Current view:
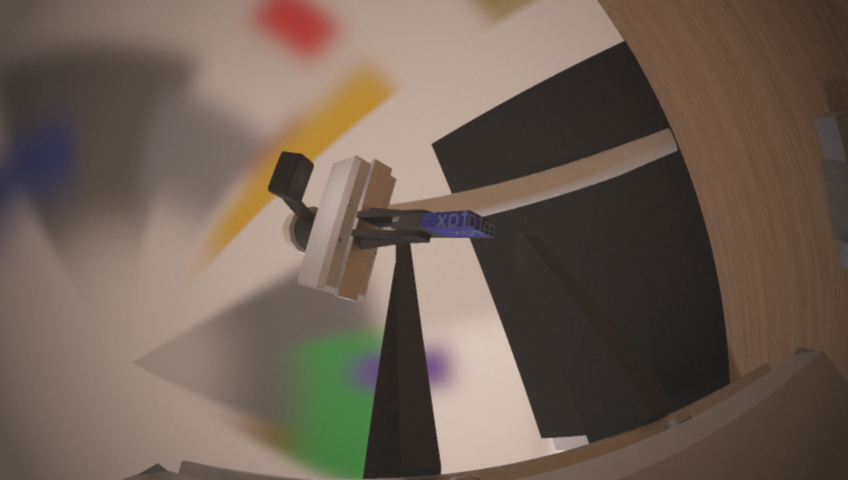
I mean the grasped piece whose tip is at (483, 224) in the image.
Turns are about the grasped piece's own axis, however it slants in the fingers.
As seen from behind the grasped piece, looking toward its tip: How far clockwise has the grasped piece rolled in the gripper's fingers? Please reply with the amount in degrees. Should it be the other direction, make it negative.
5
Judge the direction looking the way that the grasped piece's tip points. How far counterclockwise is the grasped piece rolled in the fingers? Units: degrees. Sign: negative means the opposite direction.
-5
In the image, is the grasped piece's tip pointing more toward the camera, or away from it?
toward
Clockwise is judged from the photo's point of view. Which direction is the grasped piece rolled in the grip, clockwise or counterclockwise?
counterclockwise
